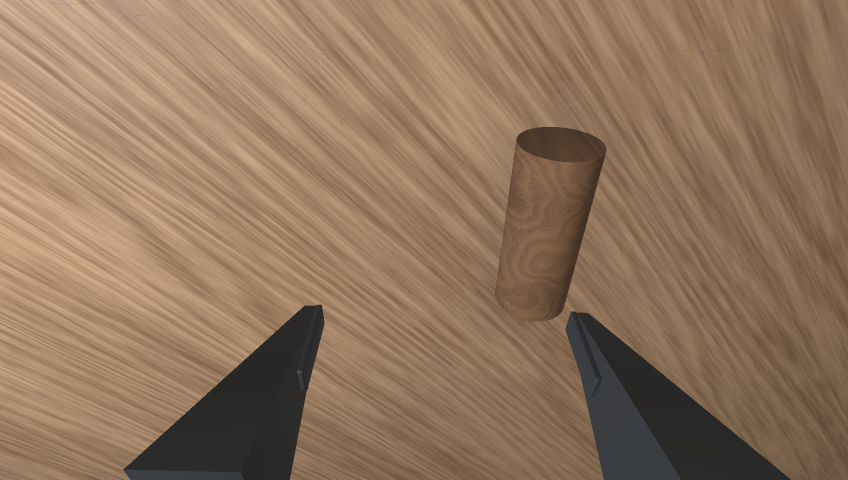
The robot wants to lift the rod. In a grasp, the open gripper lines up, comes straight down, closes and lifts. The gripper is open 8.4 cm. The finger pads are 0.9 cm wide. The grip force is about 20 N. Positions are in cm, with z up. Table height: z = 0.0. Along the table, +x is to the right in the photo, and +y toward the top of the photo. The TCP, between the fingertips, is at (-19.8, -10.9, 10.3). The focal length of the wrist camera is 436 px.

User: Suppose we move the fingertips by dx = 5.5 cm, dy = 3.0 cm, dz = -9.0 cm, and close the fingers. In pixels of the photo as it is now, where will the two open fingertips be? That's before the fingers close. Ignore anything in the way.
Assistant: (468, 130) and (646, 136)

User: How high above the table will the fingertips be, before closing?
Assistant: 1.3 cm

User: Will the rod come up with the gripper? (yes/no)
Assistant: yes
